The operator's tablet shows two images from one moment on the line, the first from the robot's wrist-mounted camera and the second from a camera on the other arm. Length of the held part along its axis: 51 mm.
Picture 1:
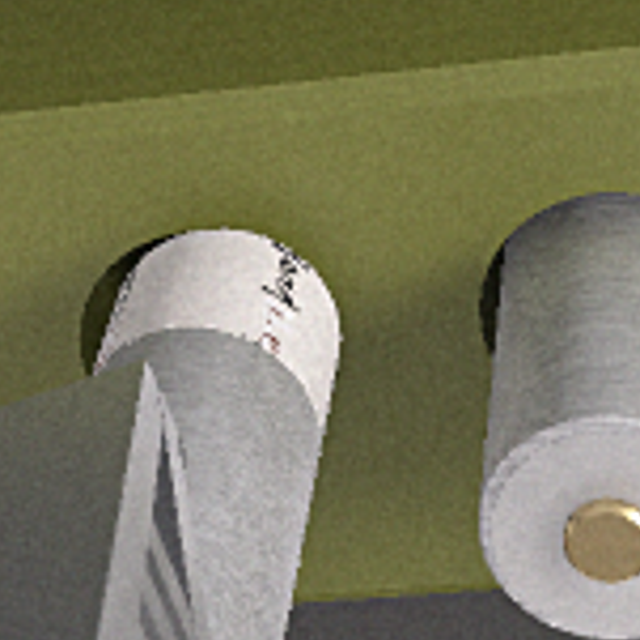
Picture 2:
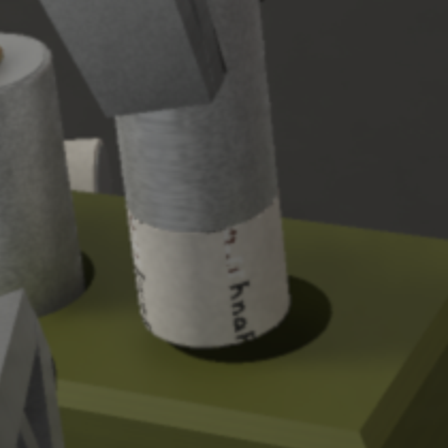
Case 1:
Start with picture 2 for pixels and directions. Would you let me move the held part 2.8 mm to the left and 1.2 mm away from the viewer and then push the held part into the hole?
Not yet. That move goes the wrong way. Shift the held part 2.8 mm to the right and 1.2 mm away from the viewer. Then push it straight in.
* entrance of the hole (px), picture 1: (208, 349)
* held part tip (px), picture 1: (227, 327)
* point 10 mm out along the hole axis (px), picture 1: (186, 430)
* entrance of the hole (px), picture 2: (245, 316)
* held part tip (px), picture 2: (215, 309)
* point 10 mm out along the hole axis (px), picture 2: (235, 227)
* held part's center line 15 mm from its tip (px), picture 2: (199, 173)
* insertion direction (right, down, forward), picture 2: [0.13, 0.89, 0.44]
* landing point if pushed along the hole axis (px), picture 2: (217, 326)
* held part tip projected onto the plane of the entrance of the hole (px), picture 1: (231, 313)
